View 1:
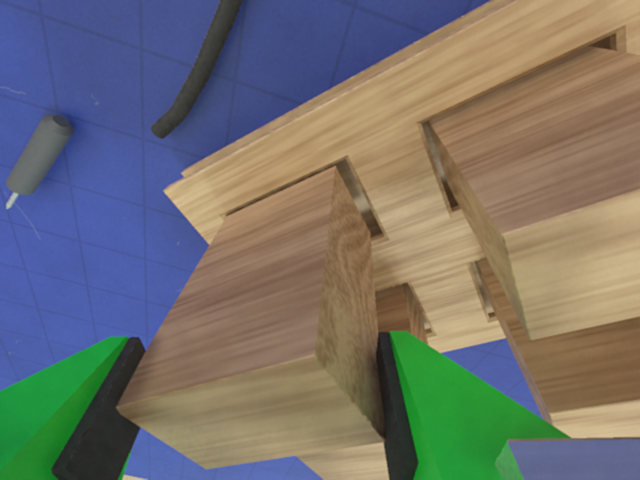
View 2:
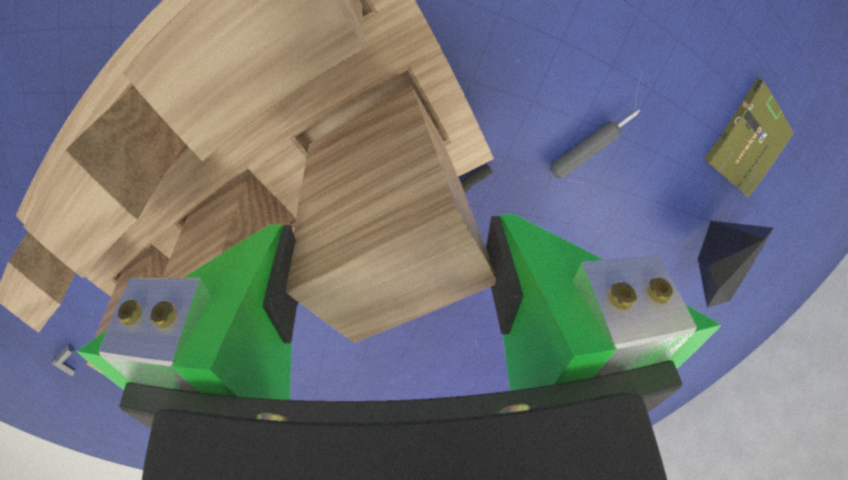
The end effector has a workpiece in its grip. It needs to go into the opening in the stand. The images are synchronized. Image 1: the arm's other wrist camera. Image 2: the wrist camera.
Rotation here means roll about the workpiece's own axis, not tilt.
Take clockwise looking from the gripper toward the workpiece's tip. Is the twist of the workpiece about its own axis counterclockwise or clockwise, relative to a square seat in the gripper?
counterclockwise
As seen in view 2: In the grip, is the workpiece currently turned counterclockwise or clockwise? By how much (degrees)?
counterclockwise, 27 degrees
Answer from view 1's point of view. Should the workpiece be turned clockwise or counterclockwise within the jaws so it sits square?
clockwise
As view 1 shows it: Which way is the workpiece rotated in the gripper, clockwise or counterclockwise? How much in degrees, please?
counterclockwise, 27 degrees
